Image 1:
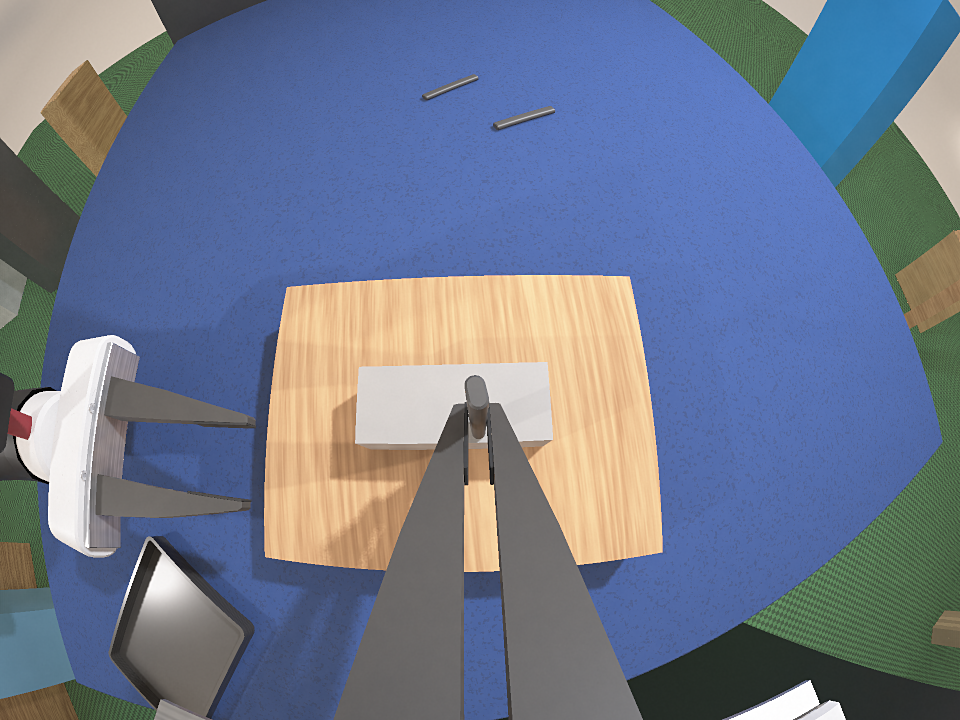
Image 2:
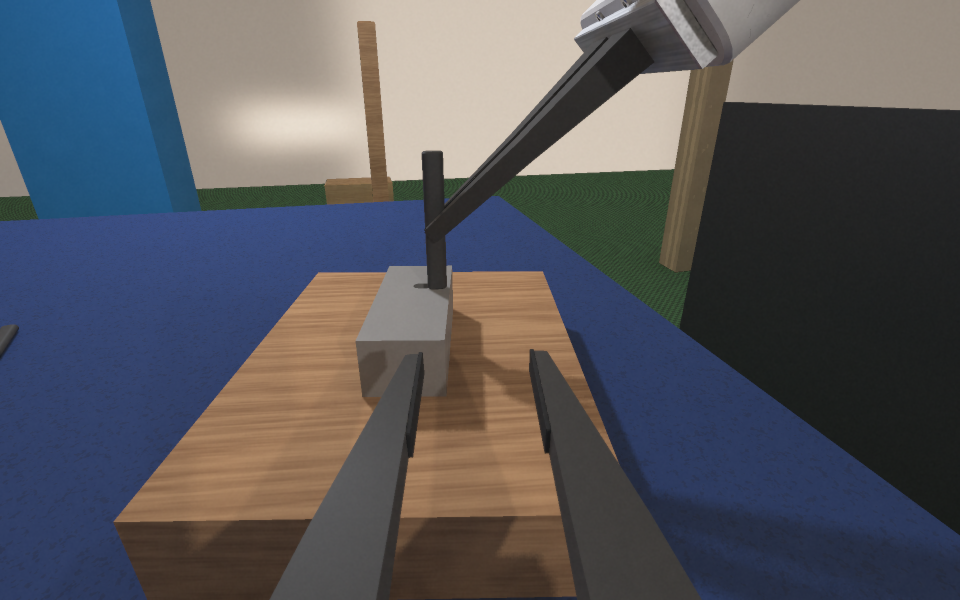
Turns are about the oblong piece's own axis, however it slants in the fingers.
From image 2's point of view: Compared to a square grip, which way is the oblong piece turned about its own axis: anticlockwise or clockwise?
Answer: anticlockwise
